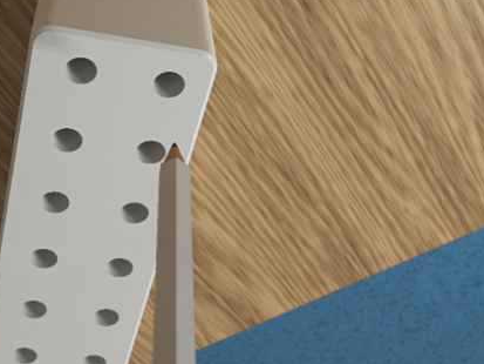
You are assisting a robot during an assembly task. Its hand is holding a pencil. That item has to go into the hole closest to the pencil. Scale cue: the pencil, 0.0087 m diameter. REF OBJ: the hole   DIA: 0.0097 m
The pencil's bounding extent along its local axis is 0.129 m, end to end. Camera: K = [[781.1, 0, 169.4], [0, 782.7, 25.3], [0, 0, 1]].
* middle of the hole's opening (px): (168, 84)
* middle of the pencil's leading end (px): (174, 143)
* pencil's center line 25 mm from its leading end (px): (174, 199)
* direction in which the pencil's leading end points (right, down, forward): [0.01, -0.40, 0.92]
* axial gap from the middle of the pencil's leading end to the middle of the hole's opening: 28.3 mm
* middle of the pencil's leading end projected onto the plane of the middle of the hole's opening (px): (170, 83)
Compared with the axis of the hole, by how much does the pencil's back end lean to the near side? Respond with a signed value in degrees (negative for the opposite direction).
+8
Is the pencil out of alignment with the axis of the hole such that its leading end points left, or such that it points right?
right
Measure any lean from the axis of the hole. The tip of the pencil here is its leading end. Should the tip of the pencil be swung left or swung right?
It should be swung left.
